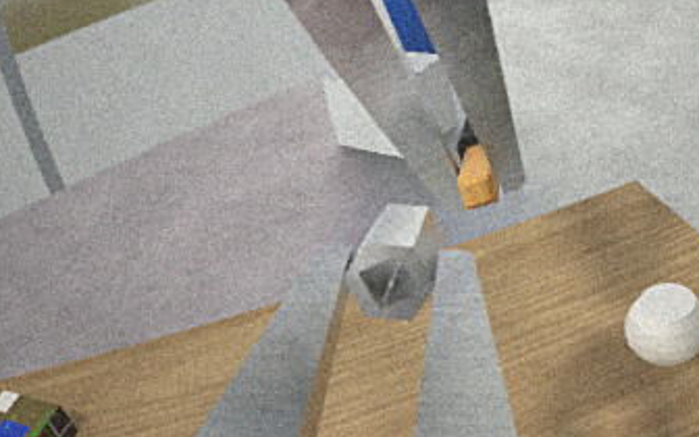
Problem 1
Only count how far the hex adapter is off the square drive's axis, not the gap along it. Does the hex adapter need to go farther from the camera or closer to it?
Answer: Closer to the camera, by 9.2 mm.
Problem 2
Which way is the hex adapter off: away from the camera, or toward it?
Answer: away
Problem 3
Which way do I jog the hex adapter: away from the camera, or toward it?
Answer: toward
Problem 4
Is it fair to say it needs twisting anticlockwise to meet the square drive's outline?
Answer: No
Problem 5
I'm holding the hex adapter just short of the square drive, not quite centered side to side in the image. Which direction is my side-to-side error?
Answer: Leftward.
